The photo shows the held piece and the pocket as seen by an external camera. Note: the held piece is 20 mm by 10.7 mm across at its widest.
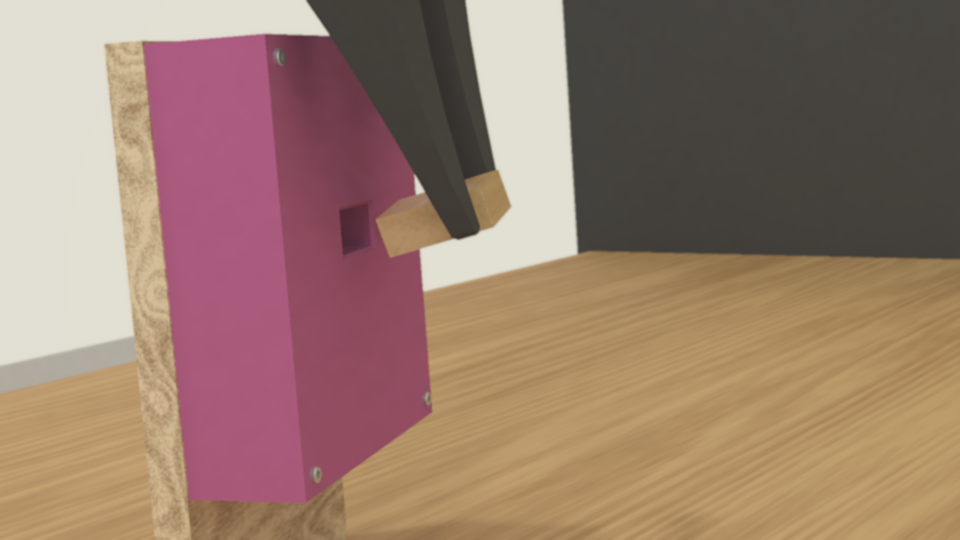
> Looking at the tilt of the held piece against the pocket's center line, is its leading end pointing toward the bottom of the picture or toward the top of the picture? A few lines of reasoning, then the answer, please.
Leading end at (394, 228)
20 mm back along its center line: (462, 207)
If it were straight, that would be at (465, 225)
The difference has a component of 17.8 px toward the top of the picture
At about 3.82 px/mm, that's 17.8 / 3.82 = 4.7 mm
Its back end leans asin(4.7 / 20) = 14° that way, so its leading end points toward the bottom of the picture
Answer: Down

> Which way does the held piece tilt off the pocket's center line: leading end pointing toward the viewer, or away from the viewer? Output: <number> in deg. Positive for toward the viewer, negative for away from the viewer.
-1

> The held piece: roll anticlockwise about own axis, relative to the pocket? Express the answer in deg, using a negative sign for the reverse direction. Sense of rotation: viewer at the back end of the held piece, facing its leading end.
10

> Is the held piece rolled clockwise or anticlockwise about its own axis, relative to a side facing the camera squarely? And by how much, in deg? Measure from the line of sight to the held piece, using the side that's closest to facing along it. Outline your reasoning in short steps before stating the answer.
Across its leading end, its midline runs from (387, 209) to (401, 246)
Square to the camera, that would run from (388, 209) to (399, 247)
So it's rolled about 10° anticlockwise
Answer: 10° anticlockwise

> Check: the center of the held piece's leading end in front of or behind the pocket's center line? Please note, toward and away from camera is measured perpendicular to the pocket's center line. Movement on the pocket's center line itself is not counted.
Behind

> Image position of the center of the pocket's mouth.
(358, 228)

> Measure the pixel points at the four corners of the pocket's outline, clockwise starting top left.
(340, 211), (371, 202), (374, 245), (344, 255)

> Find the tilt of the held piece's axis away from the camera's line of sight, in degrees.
68

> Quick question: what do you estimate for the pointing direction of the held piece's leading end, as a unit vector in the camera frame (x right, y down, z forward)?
[-0.91, 0.26, 0.33]

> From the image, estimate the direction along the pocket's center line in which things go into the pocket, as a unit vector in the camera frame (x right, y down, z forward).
[-0.95, 0.03, 0.31]

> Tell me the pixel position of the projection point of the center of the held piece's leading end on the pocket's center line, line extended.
(391, 227)

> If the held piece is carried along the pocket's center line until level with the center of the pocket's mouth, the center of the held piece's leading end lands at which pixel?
(360, 229)
